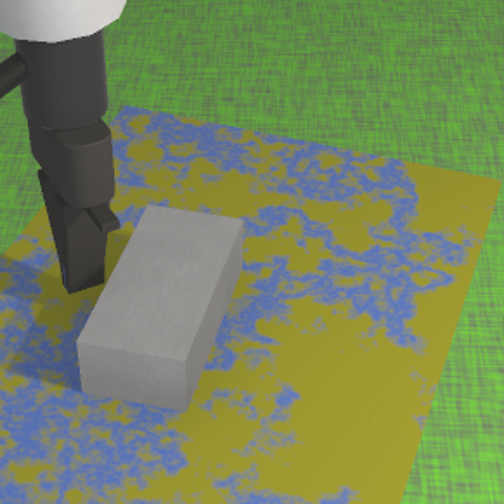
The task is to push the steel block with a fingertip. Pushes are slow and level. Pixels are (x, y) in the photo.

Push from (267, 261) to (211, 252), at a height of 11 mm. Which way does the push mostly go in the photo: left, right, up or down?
left

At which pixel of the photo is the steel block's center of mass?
(166, 302)

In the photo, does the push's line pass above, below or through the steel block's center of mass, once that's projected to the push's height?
Above it

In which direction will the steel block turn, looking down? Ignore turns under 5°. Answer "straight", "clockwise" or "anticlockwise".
anticlockwise
